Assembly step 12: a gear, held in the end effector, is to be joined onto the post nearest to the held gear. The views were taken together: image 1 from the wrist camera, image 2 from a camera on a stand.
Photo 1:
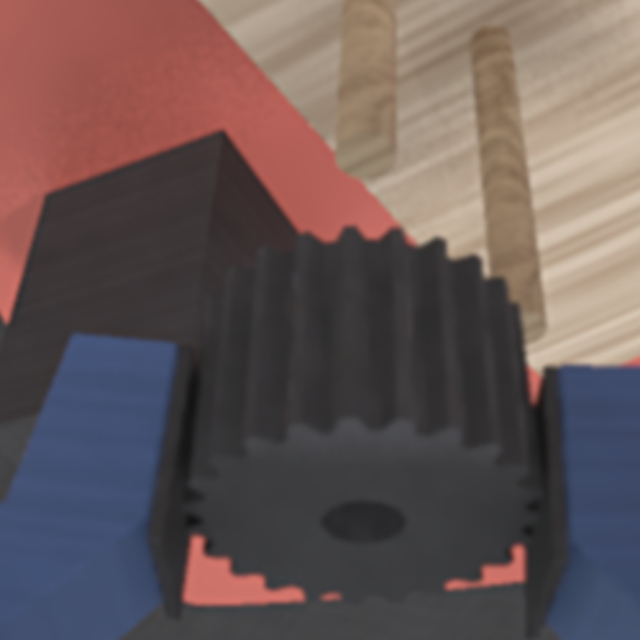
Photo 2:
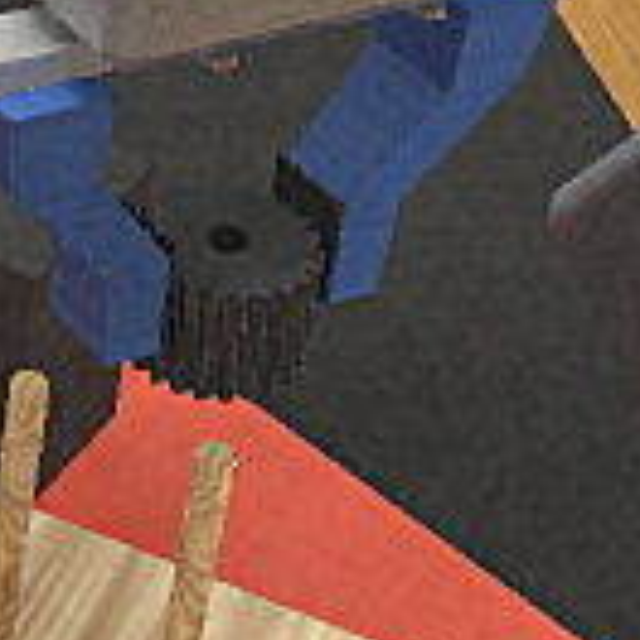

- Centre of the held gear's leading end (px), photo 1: x=362, y=336
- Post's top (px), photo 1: x=366, y=156
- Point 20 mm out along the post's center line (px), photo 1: x=362, y=324
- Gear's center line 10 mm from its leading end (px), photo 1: x=363, y=433
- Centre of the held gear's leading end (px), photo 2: x=211, y=340
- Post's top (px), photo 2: x=216, y=453
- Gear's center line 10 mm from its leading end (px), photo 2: x=219, y=285
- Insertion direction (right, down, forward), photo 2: [-0.08, 0.86, 0.50]
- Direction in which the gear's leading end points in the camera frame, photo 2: [-0.07, 0.86, 0.51]
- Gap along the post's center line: 17.0 mm
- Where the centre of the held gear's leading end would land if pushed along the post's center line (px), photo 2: x=195, y=431
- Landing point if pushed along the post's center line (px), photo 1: x=365, y=197
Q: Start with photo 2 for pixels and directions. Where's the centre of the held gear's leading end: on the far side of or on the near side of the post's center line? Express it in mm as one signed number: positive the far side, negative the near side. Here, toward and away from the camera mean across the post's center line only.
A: 3.9
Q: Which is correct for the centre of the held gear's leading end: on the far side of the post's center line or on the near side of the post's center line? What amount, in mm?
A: 3.9 mm to the far side
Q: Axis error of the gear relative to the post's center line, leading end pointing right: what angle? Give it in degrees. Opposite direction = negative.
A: 1
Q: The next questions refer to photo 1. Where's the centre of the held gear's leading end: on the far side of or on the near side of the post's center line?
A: Far side
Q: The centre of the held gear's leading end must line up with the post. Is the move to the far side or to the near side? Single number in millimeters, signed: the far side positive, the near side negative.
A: -5.2
